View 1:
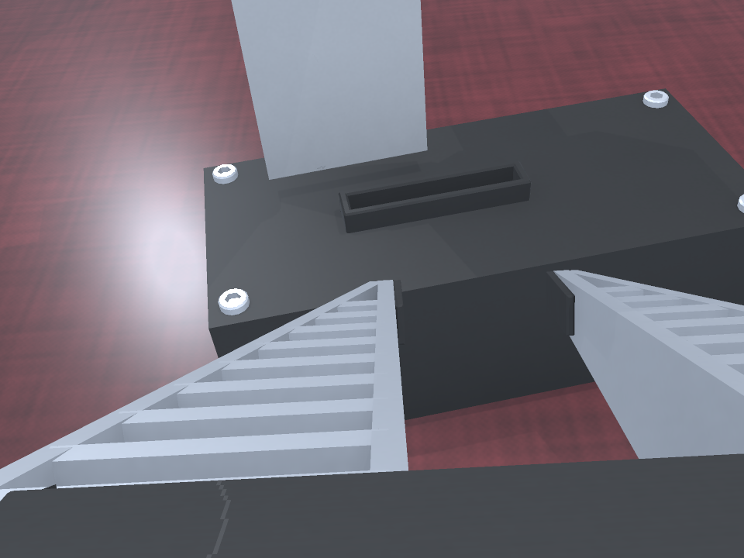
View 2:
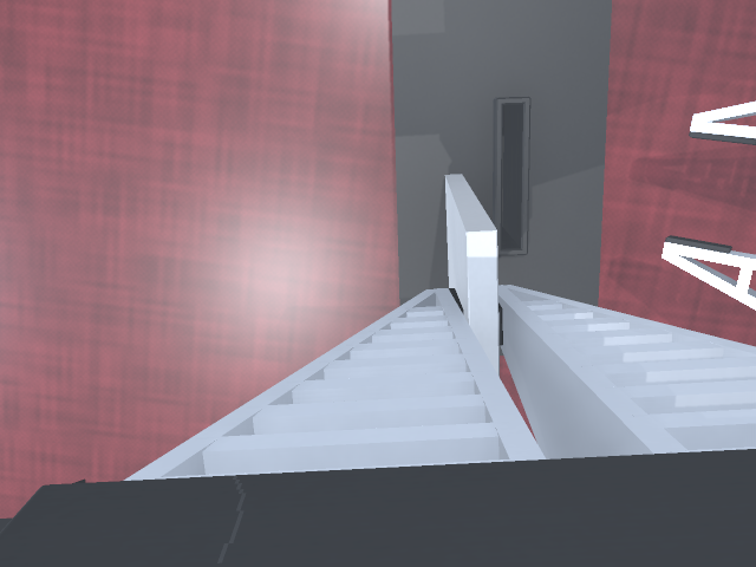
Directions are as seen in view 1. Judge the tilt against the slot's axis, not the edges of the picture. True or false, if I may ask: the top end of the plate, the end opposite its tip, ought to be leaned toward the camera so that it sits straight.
True

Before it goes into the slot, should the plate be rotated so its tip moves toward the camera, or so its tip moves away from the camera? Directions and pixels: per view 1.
It should be rotated so its tip moves away from the camera.

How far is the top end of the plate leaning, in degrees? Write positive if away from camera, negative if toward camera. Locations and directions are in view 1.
+2°

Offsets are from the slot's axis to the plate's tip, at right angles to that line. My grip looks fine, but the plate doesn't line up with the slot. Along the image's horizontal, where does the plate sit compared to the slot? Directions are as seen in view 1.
To the left of it.

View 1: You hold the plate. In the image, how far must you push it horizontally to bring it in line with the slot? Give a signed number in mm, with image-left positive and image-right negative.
-19.5 mm

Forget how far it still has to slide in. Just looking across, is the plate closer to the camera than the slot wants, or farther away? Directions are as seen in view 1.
farther away

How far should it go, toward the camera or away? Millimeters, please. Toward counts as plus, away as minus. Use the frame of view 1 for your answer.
+12.7 mm
